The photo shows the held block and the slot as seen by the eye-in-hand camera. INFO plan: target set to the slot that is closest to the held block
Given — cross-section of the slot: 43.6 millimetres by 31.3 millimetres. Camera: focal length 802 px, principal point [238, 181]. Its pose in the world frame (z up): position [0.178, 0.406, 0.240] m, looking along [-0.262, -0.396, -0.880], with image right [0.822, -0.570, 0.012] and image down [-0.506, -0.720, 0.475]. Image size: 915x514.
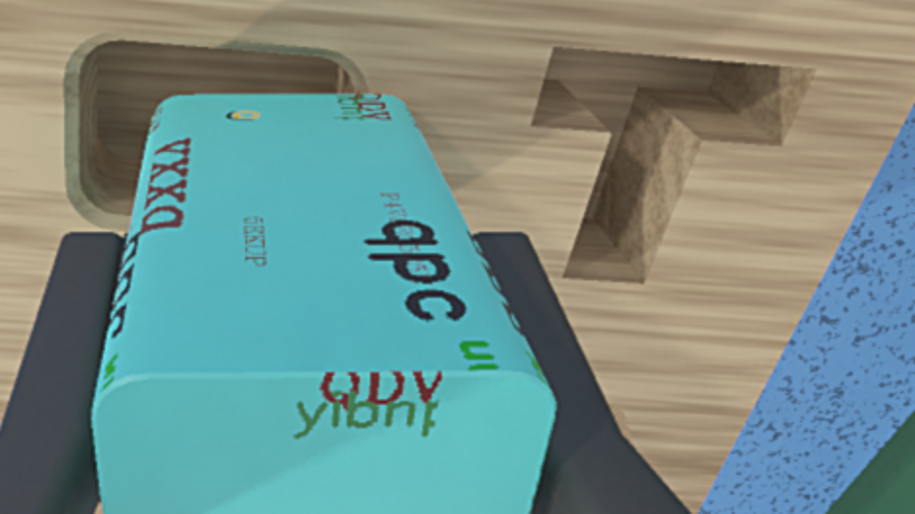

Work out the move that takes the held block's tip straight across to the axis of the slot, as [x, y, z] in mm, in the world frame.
[-6.6, 9.4, 0.0]
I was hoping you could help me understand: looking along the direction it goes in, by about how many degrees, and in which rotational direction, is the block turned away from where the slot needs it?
5° counterclockwise
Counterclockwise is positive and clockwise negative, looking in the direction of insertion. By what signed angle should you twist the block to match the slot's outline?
-5°
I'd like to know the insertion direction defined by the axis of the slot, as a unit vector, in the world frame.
[0.00, 0.00, -1.00]
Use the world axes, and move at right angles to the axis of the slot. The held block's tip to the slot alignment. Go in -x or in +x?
-x
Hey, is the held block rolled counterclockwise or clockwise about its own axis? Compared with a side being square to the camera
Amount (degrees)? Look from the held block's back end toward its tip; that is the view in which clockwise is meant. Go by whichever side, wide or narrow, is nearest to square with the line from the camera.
8° clockwise
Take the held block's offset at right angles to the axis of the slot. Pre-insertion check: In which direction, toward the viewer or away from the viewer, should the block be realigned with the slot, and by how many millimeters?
Toward the viewer, 4.5 mm
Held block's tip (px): [280, 175]
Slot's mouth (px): [213, 145]
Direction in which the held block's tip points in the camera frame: [-0.01, -0.48, 0.88]
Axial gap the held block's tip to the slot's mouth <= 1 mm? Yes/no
No
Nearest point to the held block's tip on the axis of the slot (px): [212, 153]
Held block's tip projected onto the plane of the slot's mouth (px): [279, 166]
